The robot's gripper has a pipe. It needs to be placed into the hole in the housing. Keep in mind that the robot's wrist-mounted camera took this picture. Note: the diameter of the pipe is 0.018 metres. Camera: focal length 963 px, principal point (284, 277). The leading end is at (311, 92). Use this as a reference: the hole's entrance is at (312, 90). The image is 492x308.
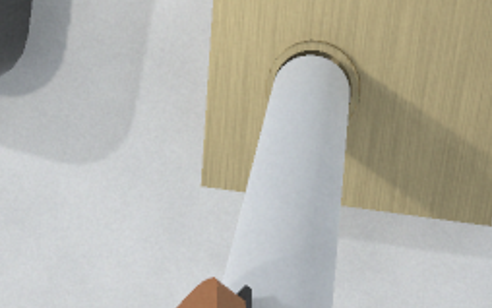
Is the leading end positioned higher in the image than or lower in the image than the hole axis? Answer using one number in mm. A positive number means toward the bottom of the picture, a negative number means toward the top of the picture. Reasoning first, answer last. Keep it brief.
Leading end at (311, 92), hole at (312, 90)
Gap along the axis ≈ 2.8 mm
Pushed straight in, it lands at (312, 90)
Its miss has a component of 0.1 px toward the top of the picture
Scale that way ≈ 4.25 px/mm
Offset = 0.1 / 4.25 = 0.0 mm
=> 0.0
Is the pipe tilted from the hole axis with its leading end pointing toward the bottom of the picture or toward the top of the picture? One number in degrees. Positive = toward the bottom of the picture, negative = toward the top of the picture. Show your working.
Leading end at (311, 92)
50 mm back along its center line: (293, 194)
If it were straight, that would be at (279, 144)
The difference has a component of 51.8 px toward the bottom of the picture
At about 5.18 px/mm, that's 51.8 / 5.18 = 10.0 mm
Its rear end leans asin(10.0 / 50) = 12° that way, so its leading end points toward the top of the picture
=> -12
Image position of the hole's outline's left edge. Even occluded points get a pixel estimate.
(273, 89)
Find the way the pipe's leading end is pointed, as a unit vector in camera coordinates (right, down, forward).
[0.09, -0.55, 0.83]
